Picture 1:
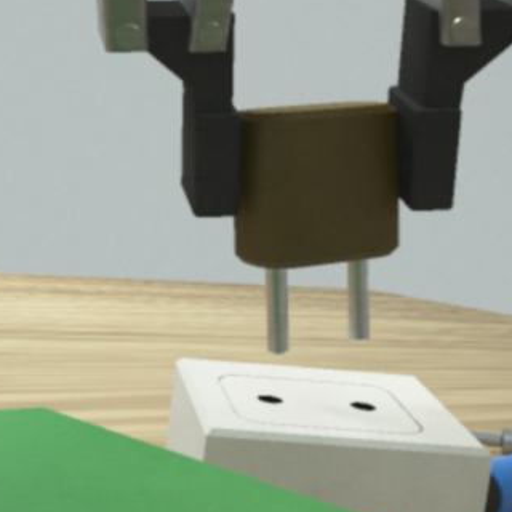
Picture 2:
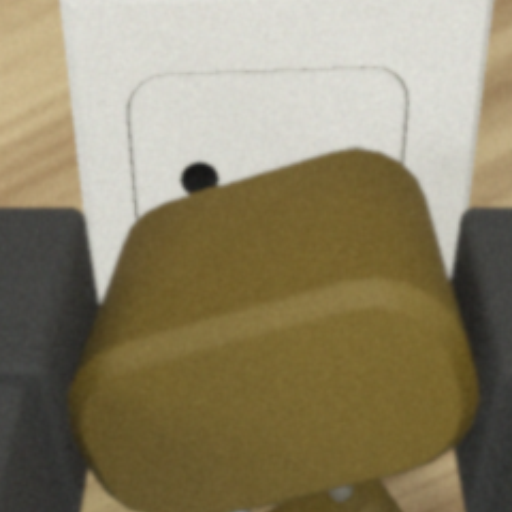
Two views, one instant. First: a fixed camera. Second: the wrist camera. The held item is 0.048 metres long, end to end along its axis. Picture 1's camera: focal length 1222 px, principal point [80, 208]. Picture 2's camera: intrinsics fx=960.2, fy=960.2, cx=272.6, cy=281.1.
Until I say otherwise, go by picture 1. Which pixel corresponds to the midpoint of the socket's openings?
[316, 402]

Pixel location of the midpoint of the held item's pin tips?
[319, 346]

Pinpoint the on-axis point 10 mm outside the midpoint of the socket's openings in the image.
[323, 355]

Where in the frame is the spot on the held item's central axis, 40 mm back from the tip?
[314, 149]

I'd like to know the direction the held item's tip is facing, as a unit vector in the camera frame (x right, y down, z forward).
[0.05, 0.99, 0.13]

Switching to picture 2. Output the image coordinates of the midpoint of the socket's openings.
[270, 176]

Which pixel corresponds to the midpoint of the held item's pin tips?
[281, 182]

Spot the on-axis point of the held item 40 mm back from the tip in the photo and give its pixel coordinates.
[272, 363]

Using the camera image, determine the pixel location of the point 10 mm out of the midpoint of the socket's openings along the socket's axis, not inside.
[278, 210]

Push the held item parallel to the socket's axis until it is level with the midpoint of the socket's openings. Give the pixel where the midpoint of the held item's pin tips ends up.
[271, 147]

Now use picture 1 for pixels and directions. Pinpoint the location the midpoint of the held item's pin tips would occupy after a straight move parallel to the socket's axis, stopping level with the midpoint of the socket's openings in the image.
[312, 396]

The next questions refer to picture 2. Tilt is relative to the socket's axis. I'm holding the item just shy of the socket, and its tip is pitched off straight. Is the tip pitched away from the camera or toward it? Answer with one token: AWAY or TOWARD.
AWAY

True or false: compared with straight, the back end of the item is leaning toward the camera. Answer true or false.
true

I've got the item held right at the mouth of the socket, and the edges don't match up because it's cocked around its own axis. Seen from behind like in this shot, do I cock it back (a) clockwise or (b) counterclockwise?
a

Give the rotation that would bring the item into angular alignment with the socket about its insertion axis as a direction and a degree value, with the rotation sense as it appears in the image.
clockwise 18.7 deg

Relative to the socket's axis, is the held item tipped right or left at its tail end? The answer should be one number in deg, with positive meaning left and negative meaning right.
7.2

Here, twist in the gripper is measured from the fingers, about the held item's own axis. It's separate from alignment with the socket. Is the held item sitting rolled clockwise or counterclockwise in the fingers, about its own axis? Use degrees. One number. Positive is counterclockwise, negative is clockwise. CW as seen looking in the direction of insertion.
18.6

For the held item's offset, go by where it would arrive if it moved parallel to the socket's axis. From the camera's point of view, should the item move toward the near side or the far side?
Toward the far side.

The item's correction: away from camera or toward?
Away from the camera.

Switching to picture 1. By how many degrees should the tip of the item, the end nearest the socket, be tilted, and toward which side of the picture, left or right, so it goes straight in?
8.5° to the left

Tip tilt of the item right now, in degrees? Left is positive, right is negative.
-8.5°

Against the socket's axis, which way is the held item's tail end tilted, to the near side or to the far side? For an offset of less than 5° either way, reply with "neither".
neither
